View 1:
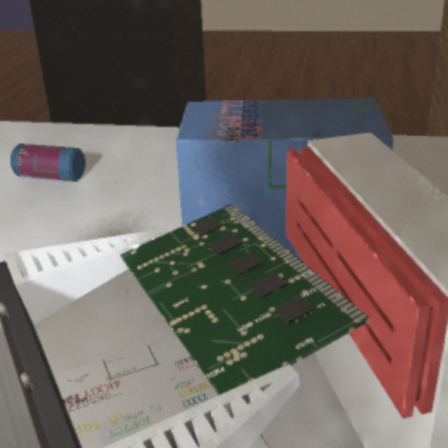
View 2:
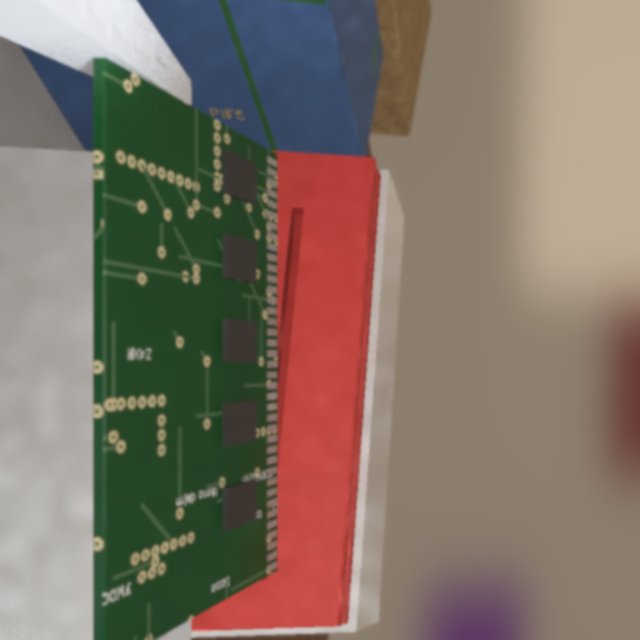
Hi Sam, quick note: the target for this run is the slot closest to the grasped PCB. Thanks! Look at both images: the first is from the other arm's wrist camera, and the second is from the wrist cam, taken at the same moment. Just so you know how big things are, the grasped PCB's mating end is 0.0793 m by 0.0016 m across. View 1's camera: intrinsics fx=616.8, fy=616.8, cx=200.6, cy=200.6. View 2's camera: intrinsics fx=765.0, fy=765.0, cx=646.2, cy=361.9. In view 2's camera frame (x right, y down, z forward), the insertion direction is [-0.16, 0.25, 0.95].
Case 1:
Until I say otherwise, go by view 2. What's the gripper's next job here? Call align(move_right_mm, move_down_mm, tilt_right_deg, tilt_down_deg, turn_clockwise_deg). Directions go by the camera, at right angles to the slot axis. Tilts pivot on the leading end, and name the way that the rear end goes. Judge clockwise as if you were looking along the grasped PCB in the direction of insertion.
align(-3.5, 0.2, 9, -15, 0)
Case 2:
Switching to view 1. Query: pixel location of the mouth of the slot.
(338,254)
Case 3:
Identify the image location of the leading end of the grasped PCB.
(290,253)
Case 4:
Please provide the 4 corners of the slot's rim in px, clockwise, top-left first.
(298,197), (394,326), (393,333), (298,203)
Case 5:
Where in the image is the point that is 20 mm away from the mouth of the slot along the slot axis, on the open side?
(280,263)
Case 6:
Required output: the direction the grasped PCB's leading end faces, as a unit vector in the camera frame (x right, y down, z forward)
[0.88, -0.39, 0.28]
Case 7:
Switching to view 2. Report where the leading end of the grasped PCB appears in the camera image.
(273,362)
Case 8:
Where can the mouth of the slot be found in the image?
(280,382)
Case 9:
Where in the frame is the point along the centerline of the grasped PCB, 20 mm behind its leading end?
(214,362)
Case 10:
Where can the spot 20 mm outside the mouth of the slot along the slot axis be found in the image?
(248,358)
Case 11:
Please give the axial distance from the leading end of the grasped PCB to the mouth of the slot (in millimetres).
17
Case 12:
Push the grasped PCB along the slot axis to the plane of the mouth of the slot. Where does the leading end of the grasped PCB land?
(297,382)
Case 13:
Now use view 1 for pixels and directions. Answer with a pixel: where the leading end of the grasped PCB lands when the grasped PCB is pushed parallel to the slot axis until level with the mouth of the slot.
(338,245)
